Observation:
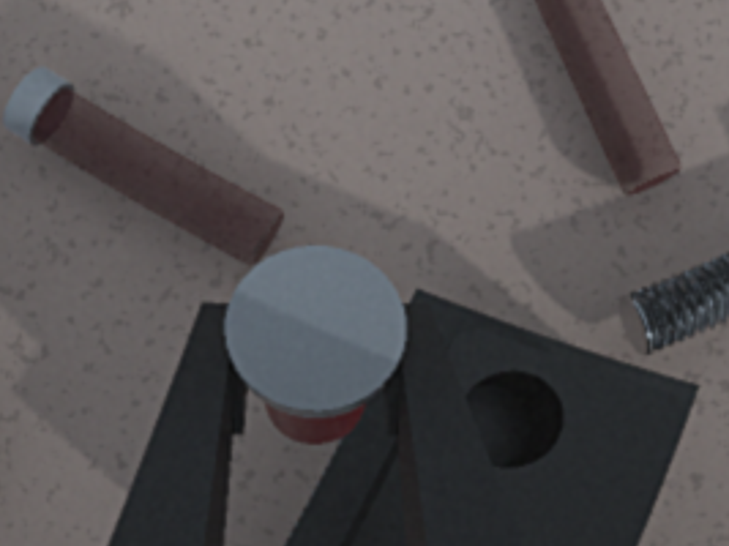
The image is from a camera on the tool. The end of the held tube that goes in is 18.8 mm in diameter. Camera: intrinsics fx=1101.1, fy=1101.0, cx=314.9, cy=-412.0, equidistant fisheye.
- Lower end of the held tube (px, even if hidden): (314, 400)
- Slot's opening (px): (511, 419)
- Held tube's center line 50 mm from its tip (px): (315, 364)
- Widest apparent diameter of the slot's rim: 106 px
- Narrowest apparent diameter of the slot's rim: 97 px
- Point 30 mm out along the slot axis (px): (539, 409)
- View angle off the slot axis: 10 degrees
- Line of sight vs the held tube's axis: 7 degrees

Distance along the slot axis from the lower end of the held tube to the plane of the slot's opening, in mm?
Hard to tell when looking along the axis: roughly 0 to 20 mm. A side view would settle it.
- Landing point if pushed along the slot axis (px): (314, 402)

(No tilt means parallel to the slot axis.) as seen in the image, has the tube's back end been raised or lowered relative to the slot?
it's been raised.

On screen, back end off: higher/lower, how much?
Higher, 3°

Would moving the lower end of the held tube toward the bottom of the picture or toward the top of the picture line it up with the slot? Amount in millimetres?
Down, 5.2 mm

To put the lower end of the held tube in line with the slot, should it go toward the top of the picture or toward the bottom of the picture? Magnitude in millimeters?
Down, 5.2 mm
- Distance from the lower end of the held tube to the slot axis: 39.2 mm
